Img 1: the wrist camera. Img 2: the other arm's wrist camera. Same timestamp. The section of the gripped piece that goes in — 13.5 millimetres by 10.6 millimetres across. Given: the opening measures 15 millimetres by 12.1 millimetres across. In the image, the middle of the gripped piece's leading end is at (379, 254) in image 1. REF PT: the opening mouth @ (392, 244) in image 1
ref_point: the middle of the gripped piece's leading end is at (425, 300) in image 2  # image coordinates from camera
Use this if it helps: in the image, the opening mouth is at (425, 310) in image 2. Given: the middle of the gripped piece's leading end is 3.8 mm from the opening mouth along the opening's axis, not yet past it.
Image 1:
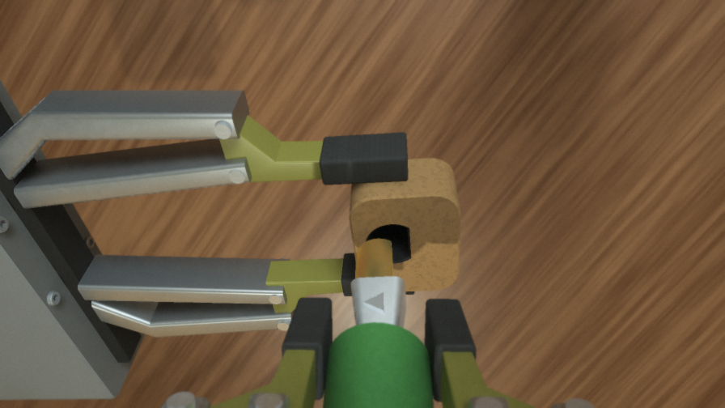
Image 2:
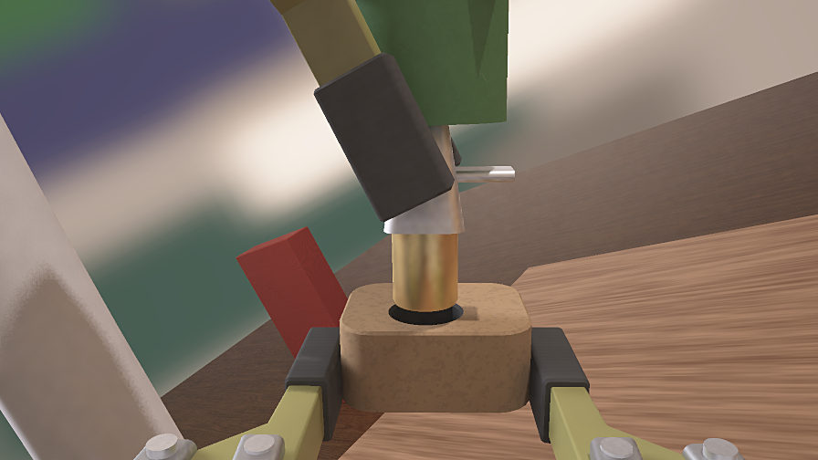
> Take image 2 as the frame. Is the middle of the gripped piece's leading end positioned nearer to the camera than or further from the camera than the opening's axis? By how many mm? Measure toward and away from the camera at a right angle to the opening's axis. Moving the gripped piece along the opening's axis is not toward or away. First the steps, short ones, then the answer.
Image 2: leading end at (425, 300), opening at (425, 310)
Image 1: leading end at (379, 254), opening at (392, 244)
Let g be the gap along the axis, d the offset away from image 2's camera, and s the offset to the right in image 2
s ≈ -0.1 mm
In image 2 it looks 2.1 mm out along the axis: 0.93 g + 0.36 d = 2.1
In image 1 it looks -4.0 mm across the axis (right is positive): 1.0 d + 0.06 s = -4.0
Solving: g = 3.8 mm, d = -4.0 mm
Answer: nearer, 4.0 mm

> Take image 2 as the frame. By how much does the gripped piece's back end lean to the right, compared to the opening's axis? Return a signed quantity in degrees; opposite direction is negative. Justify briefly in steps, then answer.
Leading end at (425, 300)
50 mm back along its center line: (422, 50)
If it were straight, that would be at (422, 50)
The difference has a component of 0.0 px to the right
At about 5.3 px/mm, that's 0.0 / 5.3 = 0.0 mm
Its back end leans asin(0.0 / 50) = 0° that way
Answer: 0

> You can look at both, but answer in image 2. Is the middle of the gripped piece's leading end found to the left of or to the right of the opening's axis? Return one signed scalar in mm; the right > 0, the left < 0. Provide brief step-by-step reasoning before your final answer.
Leading end at (425, 300), opening at (425, 310)
Gap along the axis ≈ 3.8 mm
Pushed straight in, it lands at (425, 317)
Its miss has a component of 0.2 px to the left
Scale that way ≈ 4.71 px/mm
Offset = 0.2 / 4.71 = 0.0 mm
Answer: 0.0

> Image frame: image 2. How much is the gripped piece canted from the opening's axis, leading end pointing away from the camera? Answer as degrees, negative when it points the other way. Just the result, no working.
0
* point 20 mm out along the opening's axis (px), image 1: (394, 296)
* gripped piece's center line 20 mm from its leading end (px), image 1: (379, 308)
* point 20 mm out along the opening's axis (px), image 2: (424, 220)
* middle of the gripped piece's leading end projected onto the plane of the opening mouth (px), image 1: (379, 245)

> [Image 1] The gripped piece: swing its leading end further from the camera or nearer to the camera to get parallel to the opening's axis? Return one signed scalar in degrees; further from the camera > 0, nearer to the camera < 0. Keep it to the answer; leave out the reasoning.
0
